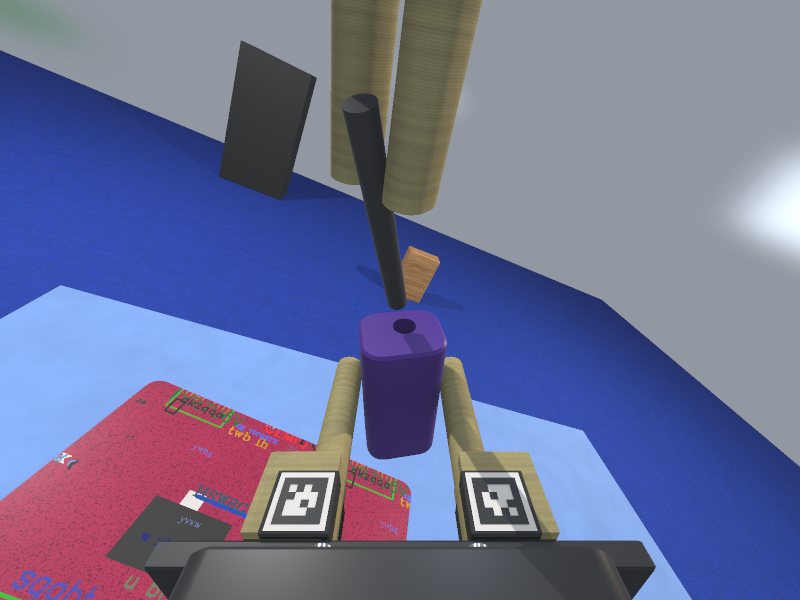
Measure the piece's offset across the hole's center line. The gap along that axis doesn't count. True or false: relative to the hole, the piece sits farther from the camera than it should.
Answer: True

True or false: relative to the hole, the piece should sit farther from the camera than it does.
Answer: False

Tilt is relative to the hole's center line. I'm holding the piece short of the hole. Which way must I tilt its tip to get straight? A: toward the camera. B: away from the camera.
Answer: A

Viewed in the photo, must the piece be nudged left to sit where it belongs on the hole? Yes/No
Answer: No

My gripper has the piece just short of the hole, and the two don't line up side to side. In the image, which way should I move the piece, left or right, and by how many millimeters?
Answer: Right, 3 mm

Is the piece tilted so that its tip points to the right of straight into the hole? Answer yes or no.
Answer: yes

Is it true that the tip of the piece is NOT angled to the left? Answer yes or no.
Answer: yes

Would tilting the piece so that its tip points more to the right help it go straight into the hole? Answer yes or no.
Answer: no
